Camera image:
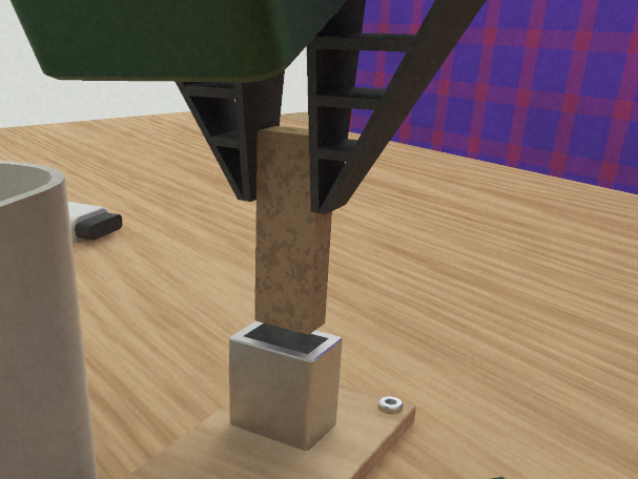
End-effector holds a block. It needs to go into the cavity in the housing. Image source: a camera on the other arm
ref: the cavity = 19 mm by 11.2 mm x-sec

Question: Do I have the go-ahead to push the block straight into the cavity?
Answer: Yes. It's lined up and straight, so slide it straight in.
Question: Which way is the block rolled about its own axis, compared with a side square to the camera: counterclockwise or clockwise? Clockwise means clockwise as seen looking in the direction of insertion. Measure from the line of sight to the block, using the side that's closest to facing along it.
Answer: Clockwise
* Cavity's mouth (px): (285, 337)
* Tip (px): (289, 323)
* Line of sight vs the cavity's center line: 65 degrees
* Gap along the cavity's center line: 3.8 mm
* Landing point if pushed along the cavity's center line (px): (289, 336)
